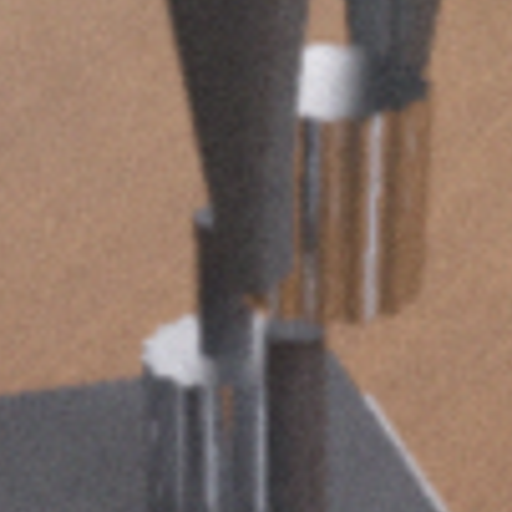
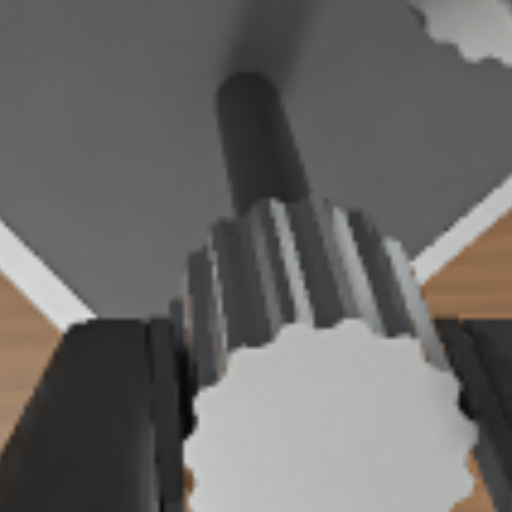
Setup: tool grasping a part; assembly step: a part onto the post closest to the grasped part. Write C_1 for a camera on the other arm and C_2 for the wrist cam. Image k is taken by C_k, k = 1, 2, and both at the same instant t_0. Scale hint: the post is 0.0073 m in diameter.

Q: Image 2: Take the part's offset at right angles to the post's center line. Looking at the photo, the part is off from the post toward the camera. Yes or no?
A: No
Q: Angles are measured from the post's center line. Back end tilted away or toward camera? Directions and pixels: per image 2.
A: away
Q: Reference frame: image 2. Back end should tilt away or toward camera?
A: toward
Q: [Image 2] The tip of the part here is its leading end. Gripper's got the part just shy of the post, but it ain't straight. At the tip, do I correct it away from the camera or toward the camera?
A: Away
